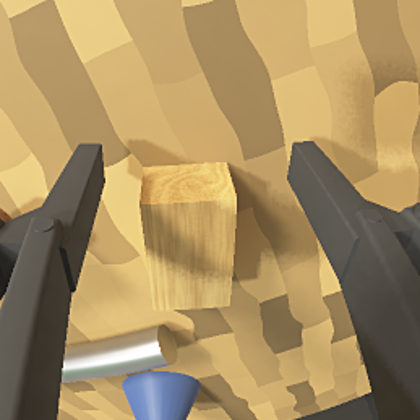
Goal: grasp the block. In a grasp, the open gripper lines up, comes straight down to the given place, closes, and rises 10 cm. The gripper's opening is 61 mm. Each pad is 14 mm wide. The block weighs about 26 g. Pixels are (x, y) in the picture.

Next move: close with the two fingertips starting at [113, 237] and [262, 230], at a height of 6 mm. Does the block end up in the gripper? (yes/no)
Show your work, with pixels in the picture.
Way in: clear.
The fingers overlap it by 18 mm from their tips.
Width at the pads: 31 mm
Once gripped, the pads press on it head-on.
Weight: about 26 g
Center of mass: [189, 241], 2 mm horizontally from the middle of where it's gripped
The pads can hold that.
Answer: yes
